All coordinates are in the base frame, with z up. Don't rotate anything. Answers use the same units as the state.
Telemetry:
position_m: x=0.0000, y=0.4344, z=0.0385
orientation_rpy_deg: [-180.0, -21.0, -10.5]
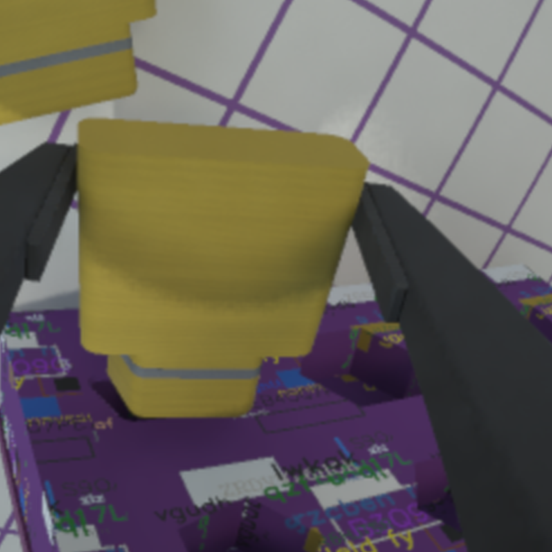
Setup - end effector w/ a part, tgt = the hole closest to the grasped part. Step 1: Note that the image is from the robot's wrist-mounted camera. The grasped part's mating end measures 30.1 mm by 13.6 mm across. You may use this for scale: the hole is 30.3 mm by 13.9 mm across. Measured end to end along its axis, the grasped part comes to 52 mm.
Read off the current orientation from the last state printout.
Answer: [-180.0, -21.0, -10.5]
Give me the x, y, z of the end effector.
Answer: x=0.0000, y=0.4344, z=0.0385
